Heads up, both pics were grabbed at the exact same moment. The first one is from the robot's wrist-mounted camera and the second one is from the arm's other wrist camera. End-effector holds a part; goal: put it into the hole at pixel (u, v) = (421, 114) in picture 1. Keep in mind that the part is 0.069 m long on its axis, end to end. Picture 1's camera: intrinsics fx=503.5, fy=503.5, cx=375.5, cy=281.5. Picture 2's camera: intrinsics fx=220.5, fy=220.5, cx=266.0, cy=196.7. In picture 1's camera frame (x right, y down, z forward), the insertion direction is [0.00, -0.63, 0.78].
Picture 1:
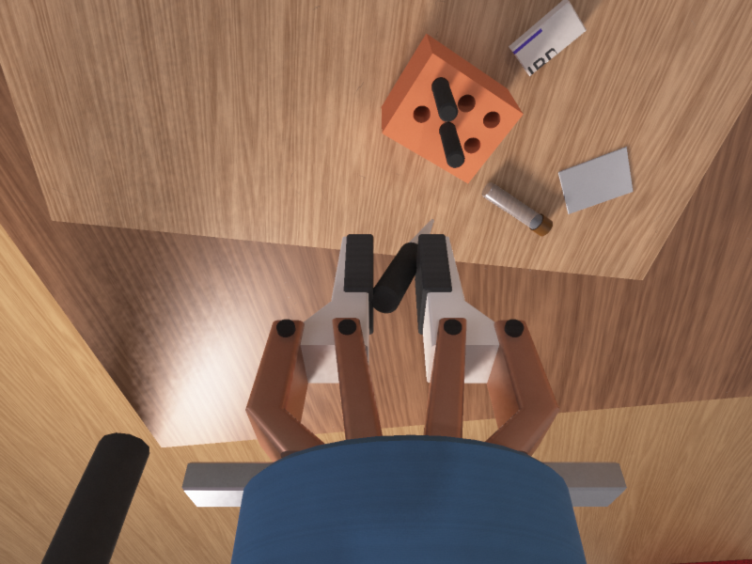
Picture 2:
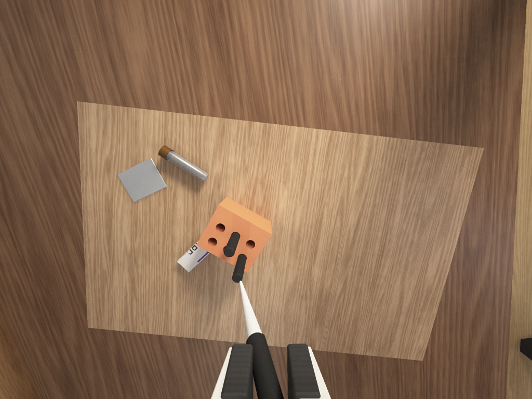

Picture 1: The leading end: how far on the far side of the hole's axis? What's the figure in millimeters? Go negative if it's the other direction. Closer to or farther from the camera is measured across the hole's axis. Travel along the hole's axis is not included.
11.2
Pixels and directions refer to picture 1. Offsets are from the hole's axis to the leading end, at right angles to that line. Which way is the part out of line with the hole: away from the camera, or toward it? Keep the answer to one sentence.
It is out of line away from the camera.
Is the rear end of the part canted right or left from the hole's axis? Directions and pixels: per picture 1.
Left
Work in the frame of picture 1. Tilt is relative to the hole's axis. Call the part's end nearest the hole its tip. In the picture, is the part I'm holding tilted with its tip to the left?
No
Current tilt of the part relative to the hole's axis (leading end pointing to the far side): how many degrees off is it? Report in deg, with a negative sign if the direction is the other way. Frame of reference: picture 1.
16
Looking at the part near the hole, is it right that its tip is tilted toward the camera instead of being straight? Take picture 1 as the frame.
No
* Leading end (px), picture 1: (432, 220)
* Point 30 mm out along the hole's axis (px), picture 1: (426, 138)
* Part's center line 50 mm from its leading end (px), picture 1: (400, 273)
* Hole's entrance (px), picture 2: (250, 244)
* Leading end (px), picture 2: (240, 281)
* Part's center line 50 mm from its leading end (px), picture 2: (266, 380)
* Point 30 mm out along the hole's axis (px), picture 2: (247, 259)
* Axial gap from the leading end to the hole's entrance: 80.5 mm
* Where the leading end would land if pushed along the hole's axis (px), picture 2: (251, 232)
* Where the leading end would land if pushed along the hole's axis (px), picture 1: (418, 137)
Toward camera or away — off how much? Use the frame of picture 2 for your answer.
11.6 mm toward the camera.
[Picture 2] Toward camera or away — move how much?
11.6 mm away from the camera.
